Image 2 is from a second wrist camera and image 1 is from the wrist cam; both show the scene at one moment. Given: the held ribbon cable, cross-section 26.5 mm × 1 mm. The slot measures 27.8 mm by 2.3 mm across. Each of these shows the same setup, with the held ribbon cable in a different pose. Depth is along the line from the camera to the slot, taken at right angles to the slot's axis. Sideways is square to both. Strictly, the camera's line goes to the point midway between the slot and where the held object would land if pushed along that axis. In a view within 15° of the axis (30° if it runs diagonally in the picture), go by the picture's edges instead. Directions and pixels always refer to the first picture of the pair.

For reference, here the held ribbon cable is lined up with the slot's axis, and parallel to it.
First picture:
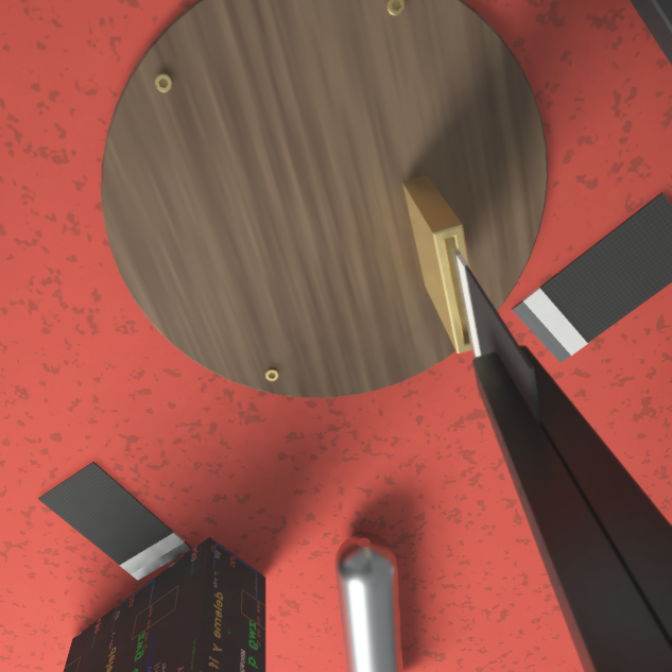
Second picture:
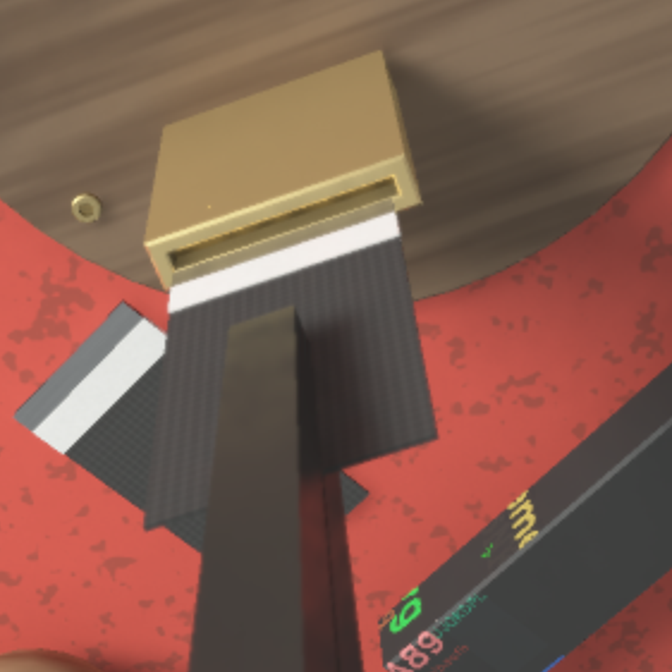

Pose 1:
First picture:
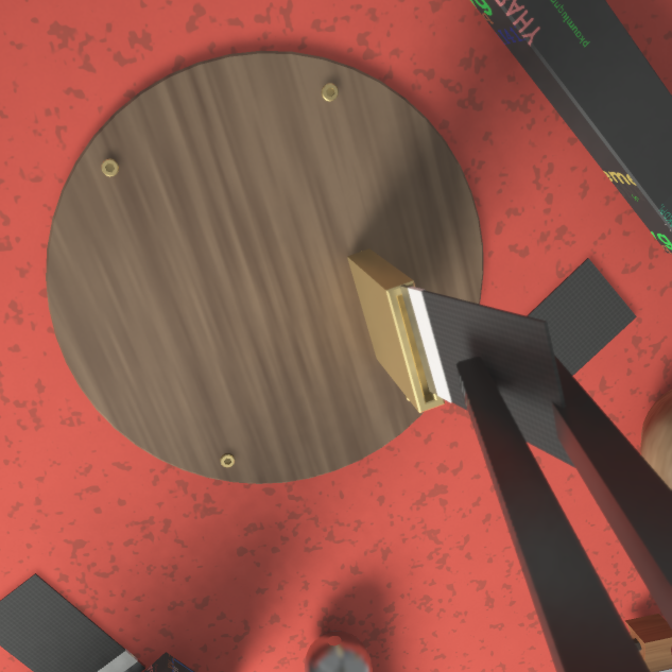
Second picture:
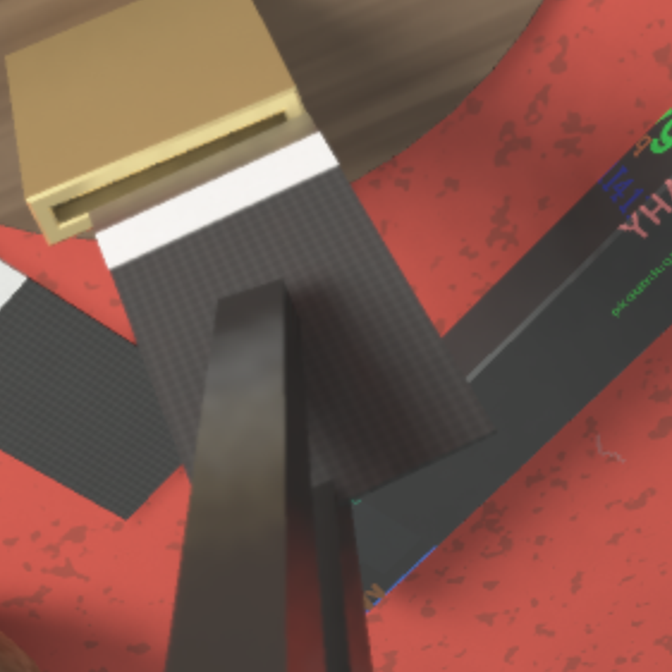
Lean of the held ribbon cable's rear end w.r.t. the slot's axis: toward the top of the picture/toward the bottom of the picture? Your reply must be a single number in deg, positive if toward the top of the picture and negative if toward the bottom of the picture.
6.3
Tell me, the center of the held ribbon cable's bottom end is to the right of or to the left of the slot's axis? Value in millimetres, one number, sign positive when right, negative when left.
-0.6
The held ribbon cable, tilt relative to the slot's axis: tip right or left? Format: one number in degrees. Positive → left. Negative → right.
8.7
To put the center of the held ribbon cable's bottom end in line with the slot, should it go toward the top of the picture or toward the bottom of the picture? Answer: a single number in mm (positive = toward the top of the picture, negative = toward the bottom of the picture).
-2.9
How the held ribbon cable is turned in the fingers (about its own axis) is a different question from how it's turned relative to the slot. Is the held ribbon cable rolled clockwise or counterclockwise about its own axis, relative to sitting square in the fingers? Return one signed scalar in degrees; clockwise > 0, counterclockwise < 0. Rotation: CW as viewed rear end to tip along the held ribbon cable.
-1.6
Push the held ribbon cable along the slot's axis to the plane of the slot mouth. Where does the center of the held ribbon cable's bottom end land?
(415, 337)
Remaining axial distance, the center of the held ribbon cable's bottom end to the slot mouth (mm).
1.0 mm

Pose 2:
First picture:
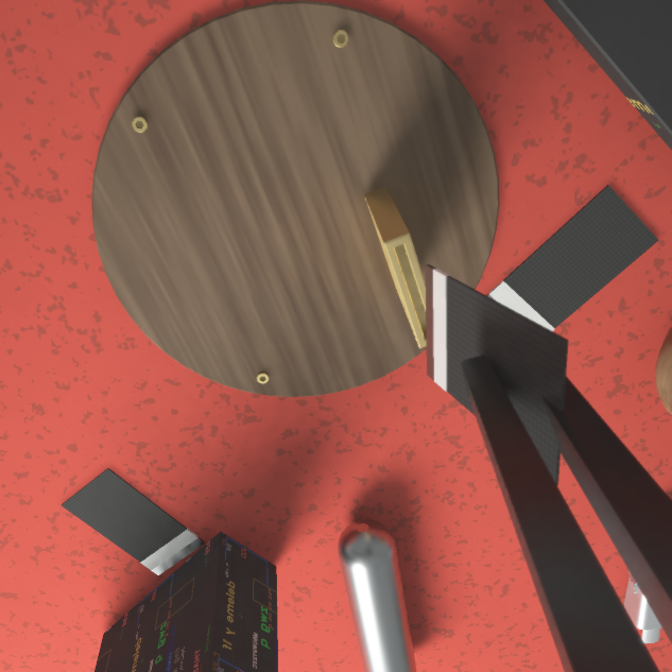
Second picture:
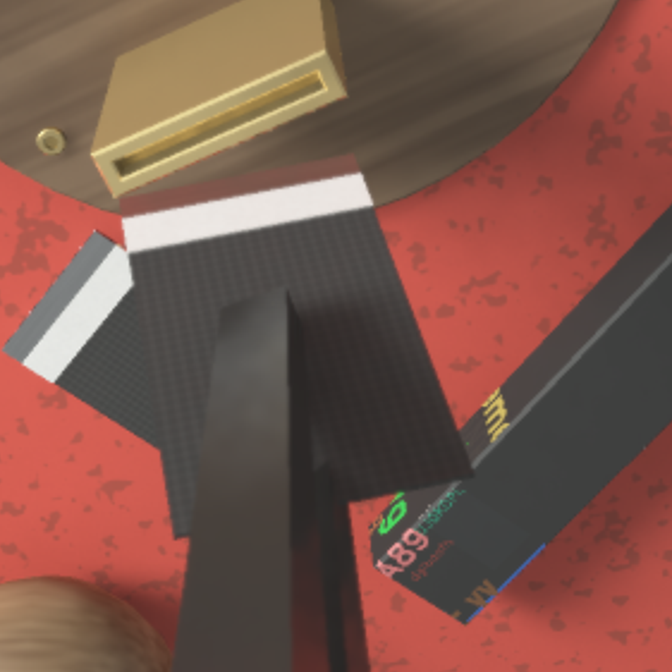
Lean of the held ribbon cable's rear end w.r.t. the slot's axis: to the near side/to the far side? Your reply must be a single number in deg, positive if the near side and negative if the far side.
2.1
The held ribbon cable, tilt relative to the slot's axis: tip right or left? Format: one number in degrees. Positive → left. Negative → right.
15.2
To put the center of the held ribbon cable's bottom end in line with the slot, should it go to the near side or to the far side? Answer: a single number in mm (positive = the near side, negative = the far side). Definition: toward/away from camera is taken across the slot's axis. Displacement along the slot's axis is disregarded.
-3.0
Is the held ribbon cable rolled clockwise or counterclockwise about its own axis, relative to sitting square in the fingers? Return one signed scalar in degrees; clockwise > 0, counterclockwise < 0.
12.0
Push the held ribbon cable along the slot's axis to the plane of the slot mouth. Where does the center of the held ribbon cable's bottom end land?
(411, 284)
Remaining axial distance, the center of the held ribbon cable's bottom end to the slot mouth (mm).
20.7 mm

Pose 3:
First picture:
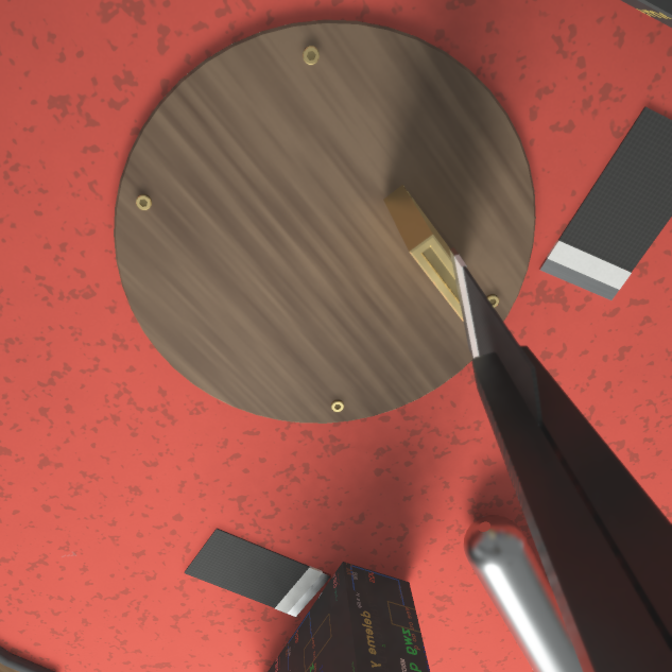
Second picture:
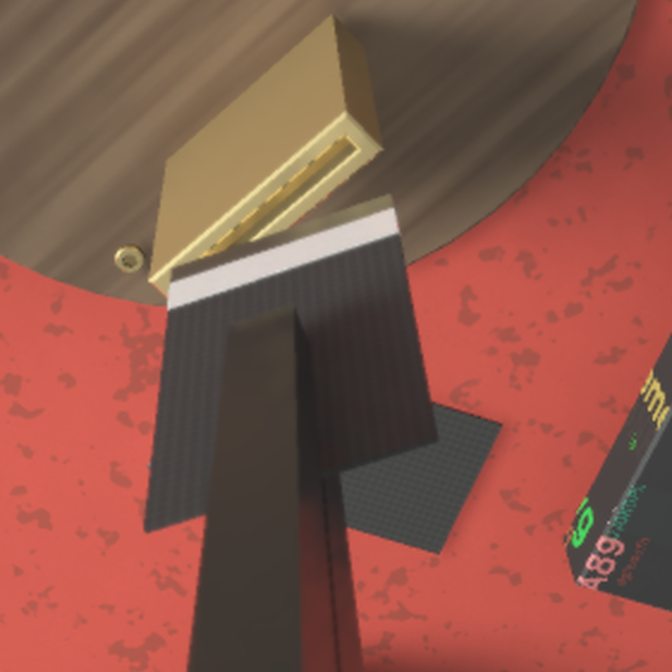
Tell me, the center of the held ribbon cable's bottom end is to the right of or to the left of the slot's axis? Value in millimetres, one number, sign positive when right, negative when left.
-0.3
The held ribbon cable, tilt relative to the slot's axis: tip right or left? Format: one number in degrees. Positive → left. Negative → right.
0.6
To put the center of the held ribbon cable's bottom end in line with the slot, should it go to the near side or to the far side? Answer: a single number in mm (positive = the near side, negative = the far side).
-2.7
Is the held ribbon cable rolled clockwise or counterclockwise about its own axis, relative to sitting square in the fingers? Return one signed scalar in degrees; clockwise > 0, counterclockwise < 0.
0.0
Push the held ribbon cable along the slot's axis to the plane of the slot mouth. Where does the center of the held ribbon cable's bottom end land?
(452, 284)
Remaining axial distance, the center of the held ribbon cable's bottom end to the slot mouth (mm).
9.1 mm

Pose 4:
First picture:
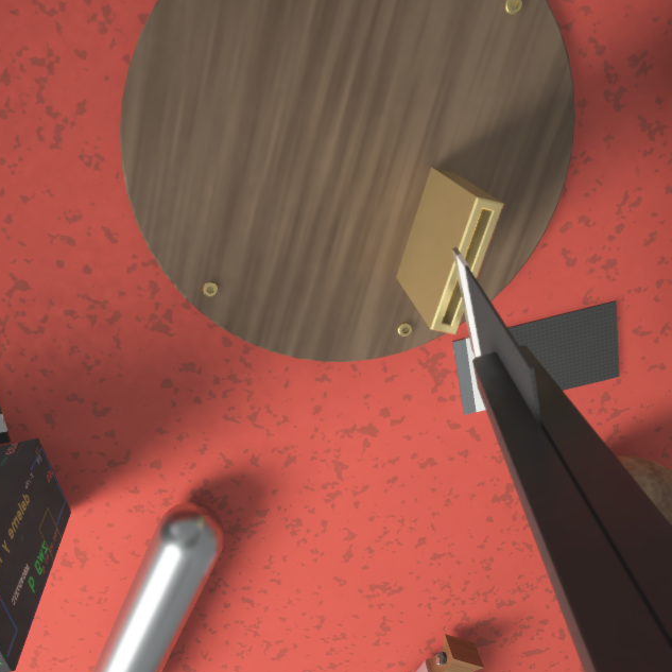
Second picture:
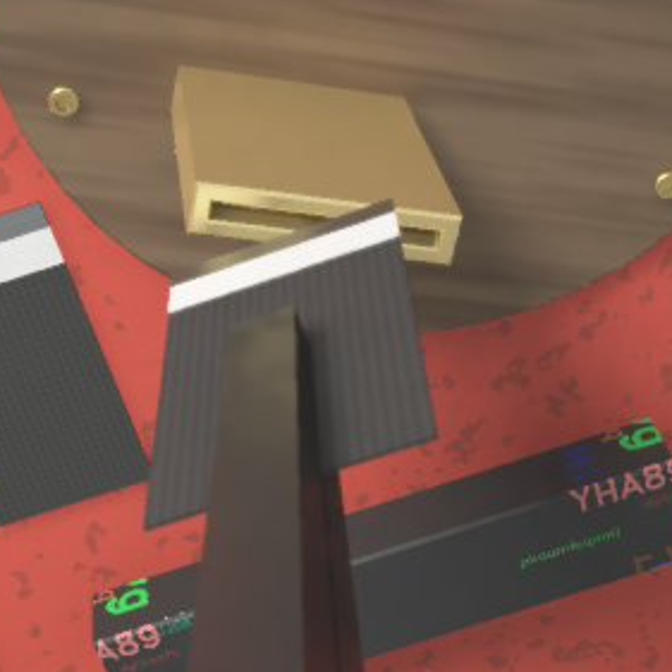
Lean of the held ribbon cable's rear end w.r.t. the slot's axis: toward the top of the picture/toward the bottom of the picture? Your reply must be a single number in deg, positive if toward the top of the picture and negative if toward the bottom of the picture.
-5.5
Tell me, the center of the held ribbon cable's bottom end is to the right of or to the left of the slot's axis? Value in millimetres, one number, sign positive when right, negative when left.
-1.5
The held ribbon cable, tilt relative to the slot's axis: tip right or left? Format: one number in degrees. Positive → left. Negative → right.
-2.1
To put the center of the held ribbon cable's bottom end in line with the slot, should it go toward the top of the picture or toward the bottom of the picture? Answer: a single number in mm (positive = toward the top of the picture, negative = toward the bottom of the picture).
5.6
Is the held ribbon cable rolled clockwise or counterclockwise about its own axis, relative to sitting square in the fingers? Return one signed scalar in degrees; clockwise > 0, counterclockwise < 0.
0.0
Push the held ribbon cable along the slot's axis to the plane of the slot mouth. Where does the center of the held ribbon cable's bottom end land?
(457, 292)
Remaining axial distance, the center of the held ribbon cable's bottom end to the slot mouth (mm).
5.4 mm

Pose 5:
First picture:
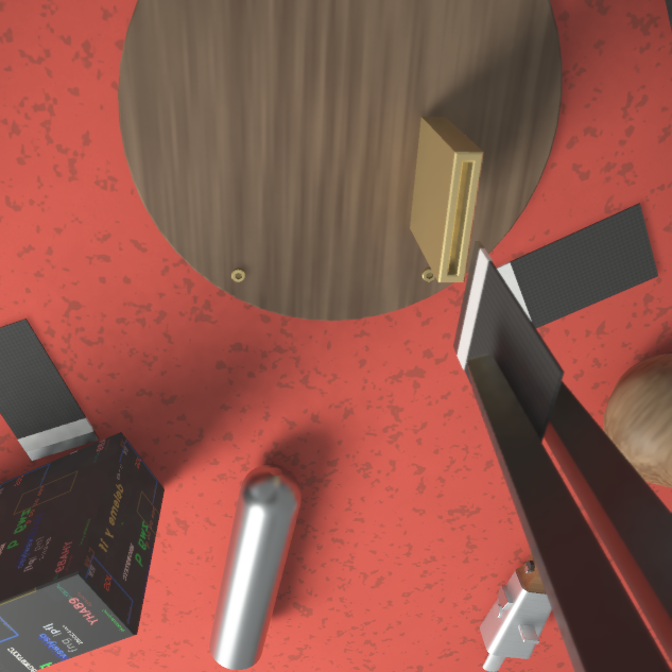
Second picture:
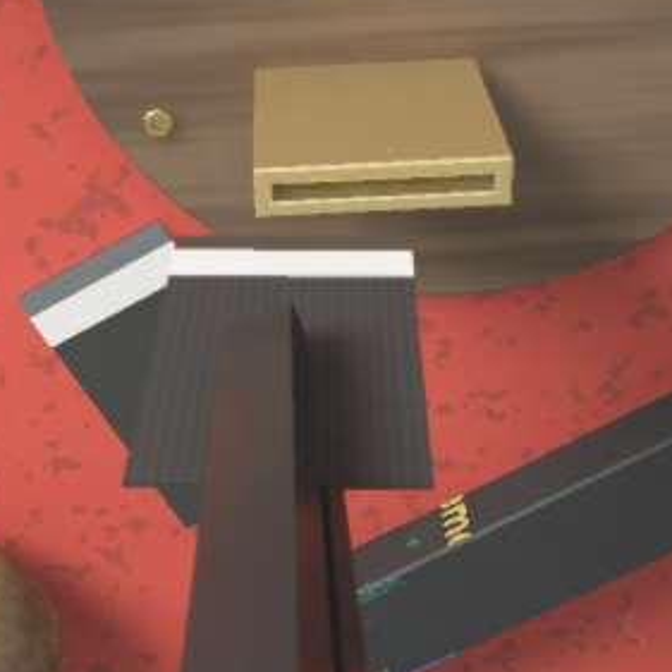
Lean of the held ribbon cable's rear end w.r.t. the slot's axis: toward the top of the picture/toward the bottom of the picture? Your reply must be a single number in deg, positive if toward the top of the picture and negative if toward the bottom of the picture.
-2.4
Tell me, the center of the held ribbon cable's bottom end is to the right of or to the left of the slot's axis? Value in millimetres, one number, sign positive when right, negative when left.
-1.6
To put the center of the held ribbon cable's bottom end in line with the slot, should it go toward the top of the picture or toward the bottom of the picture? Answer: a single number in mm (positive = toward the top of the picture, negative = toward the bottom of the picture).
11.4
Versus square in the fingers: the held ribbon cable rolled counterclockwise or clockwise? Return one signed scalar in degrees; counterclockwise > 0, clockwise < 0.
-19.6
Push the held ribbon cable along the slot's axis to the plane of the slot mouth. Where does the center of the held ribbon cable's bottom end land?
(448, 265)
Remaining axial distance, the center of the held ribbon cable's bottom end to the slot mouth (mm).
17.5 mm
